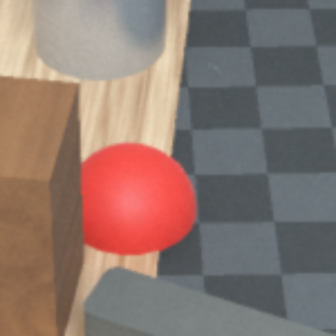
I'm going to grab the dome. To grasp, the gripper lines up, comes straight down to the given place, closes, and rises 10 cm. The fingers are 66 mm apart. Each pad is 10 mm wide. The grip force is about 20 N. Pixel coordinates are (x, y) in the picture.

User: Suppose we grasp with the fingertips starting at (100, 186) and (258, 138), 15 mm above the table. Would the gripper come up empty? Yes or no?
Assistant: Yes
